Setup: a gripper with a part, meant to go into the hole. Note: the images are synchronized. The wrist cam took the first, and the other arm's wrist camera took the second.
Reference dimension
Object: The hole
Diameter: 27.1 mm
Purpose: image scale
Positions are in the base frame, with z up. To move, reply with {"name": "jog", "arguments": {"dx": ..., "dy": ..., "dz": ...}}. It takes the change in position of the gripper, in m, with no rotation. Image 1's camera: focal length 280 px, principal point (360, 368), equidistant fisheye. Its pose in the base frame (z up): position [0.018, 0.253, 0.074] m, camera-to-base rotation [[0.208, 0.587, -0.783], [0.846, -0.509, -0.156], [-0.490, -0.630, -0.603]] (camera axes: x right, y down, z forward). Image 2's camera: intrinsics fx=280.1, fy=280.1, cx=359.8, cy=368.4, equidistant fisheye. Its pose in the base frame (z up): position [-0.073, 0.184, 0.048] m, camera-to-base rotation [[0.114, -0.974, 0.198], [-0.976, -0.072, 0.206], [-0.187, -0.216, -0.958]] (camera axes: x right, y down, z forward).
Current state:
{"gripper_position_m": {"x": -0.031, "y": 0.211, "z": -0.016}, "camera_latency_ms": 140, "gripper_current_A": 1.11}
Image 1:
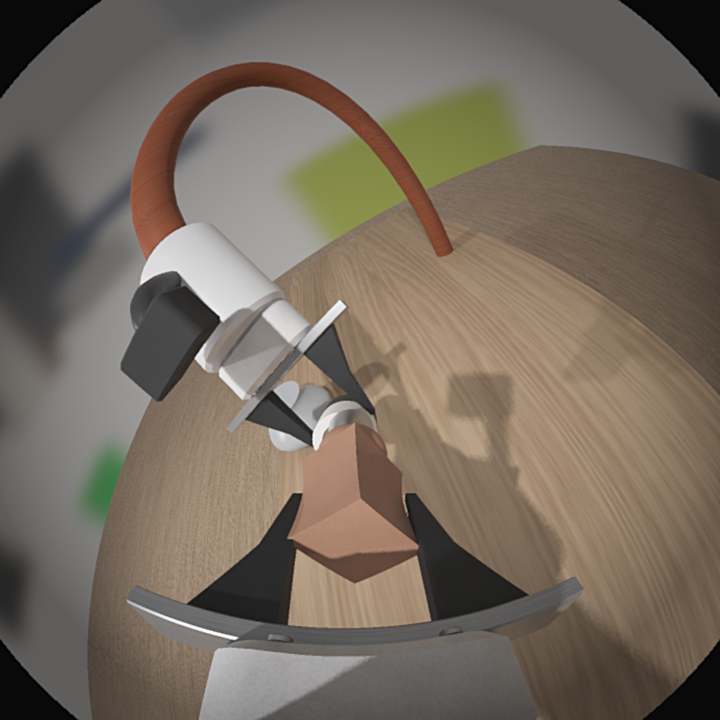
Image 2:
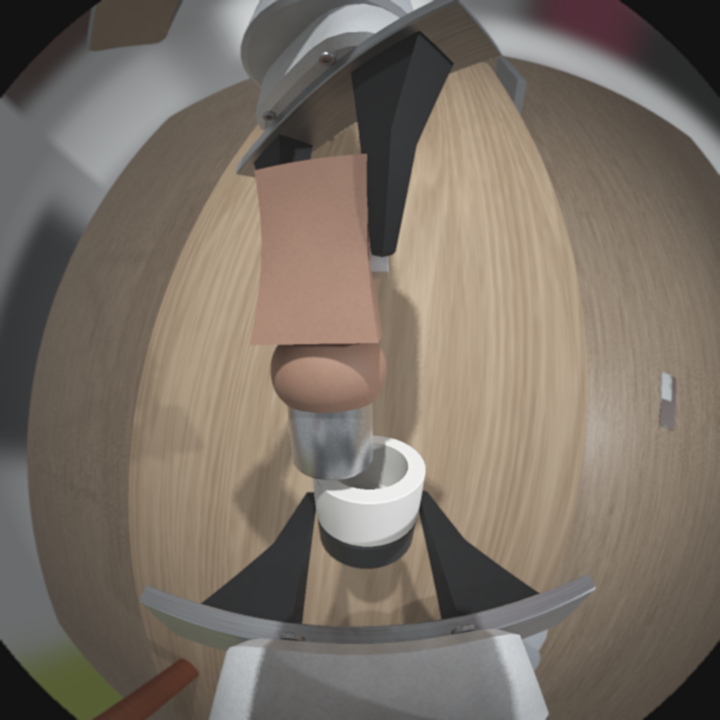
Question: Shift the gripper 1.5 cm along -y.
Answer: {"name": "jog", "arguments": {"dx": 0.000, "dy": -0.015, "dz": 0.000}}
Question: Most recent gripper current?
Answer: 1.11 A
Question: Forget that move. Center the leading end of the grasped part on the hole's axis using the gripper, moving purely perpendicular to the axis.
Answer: {"name": "jog", "arguments": {"dx": 0.004, "dy": -0.010, "dz": -0.006}}
